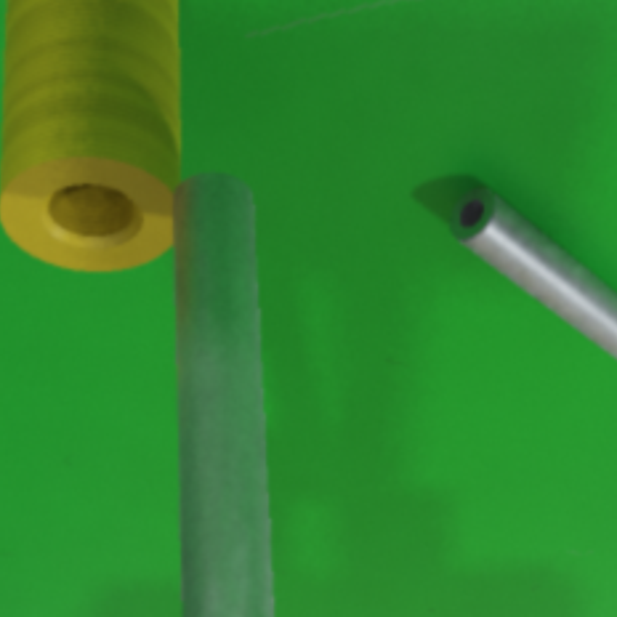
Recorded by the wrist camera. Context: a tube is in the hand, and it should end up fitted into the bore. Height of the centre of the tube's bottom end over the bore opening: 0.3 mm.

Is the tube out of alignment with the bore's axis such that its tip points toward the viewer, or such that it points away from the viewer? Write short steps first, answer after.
If it were straight, the tube would be seen about 52° from end-on
It's seen about 50° from end-on
Its rear end leans 52 - 50 = 2° toward the viewer, so its tip points away from the viewer
Answer: Away
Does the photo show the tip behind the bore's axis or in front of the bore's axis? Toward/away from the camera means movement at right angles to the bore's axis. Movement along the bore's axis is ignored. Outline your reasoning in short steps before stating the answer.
Tip at (212, 200), bore at (91, 217)
Gap along the axis ≈ 0.3 mm
Pushed straight in, it lands at (212, 197)
Its miss has a component of 23.2 px toward the viewer
Scale that way ≈ 6.28 px/mm
Offset = 23.2 / 6.28 = 3.7 mm
Answer: In front
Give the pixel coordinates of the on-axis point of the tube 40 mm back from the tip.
(225, 557)
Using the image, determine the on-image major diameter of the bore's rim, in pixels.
87 px
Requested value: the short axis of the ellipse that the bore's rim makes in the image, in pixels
54 px
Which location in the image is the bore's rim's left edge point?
(47, 216)
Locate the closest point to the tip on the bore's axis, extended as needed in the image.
(91, 220)
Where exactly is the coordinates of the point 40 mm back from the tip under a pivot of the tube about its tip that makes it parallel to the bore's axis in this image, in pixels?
(223, 565)
